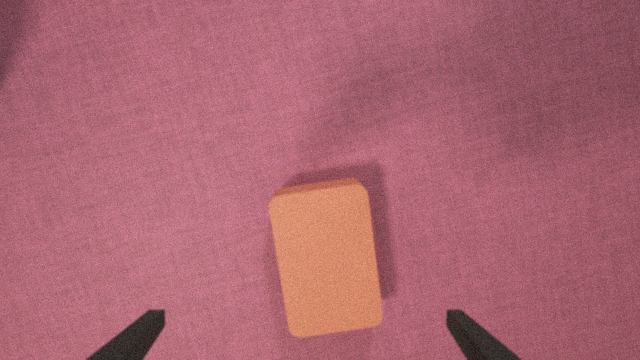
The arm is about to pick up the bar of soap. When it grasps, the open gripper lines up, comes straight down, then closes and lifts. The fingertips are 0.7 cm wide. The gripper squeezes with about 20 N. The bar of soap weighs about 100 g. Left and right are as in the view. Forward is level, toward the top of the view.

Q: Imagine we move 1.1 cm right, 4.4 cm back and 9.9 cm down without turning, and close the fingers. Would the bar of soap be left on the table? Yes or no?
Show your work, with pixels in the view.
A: Open fingertips: (248, 299) and (402, 299)
Their height above the table: 1.4 cm
Way in: clear.
The fingers overlap it by 1.2 cm from their tips.
Width at the pads: 5.7 cm
Once gripped, the pads press on it about 5° from head-on.
Weight: about 100 g
Center of mass: (326, 255), 2.9 cm horizontally from the middle of where it's gripped
The pads can hold that.
Answer: No

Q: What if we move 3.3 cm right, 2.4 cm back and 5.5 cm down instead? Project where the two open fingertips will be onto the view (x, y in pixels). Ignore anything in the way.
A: (277, 303) and (468, 303)

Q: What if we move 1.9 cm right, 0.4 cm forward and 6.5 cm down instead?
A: (250, 242) and (436, 244)
